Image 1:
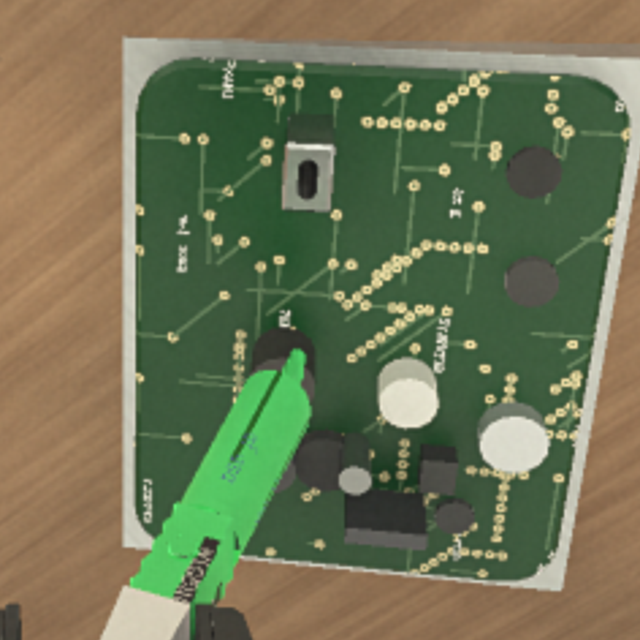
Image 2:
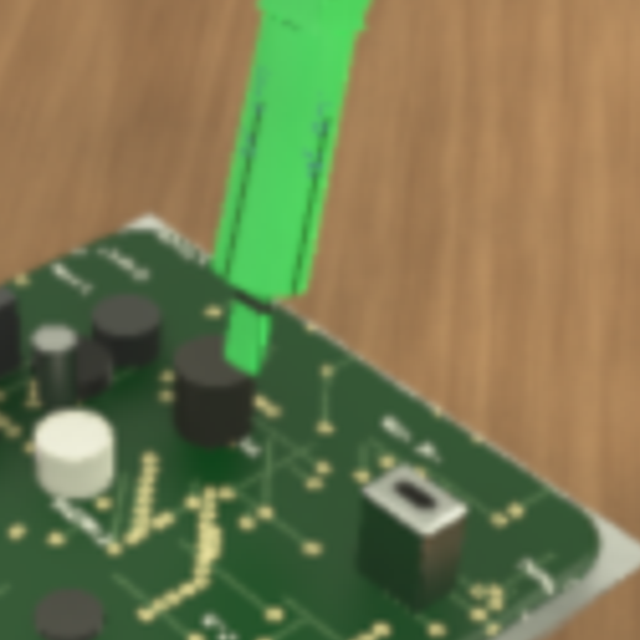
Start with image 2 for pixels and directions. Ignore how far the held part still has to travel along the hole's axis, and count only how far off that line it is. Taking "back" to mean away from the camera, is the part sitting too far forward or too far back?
too far back
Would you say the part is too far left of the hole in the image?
Yes
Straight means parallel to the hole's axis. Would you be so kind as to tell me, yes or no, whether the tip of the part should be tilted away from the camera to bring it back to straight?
Yes
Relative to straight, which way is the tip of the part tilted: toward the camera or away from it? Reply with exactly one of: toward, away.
toward
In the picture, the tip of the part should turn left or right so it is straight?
right
